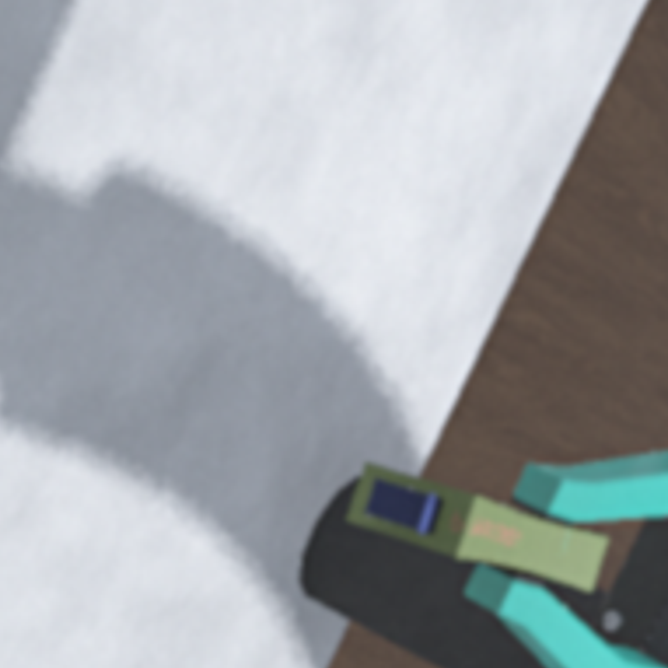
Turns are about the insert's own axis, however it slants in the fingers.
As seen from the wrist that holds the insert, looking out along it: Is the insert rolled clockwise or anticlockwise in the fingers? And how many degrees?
9 degrees clockwise
